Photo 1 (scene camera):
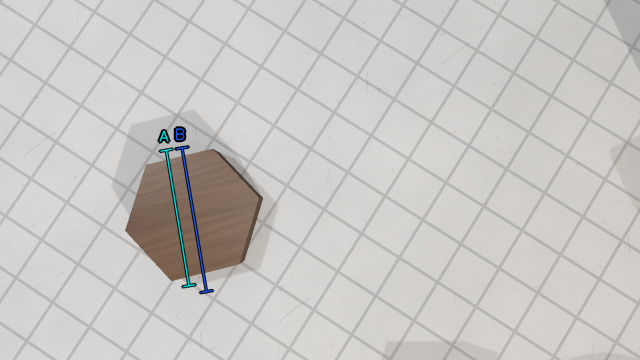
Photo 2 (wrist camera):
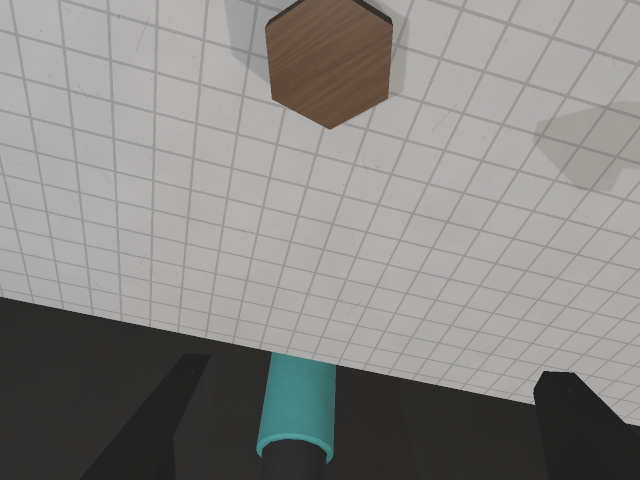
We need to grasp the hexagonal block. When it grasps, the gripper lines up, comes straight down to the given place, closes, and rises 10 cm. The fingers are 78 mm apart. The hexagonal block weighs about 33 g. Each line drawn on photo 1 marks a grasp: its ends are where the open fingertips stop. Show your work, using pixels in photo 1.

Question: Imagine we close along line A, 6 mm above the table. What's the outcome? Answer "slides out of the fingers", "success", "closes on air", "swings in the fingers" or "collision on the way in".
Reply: Open fingertips: [166, 150] and [189, 285]
Way in: clear.
The fingers overlap it by 9 mm from their tips.
Width at the pads: 64 mm
Once gripped, the pads press on it head-on.
Weight: about 33 g
Center of mass: [196, 213], 12 mm horizontally from the middle of where it's gripped
The pads can hold that.
Answer: success
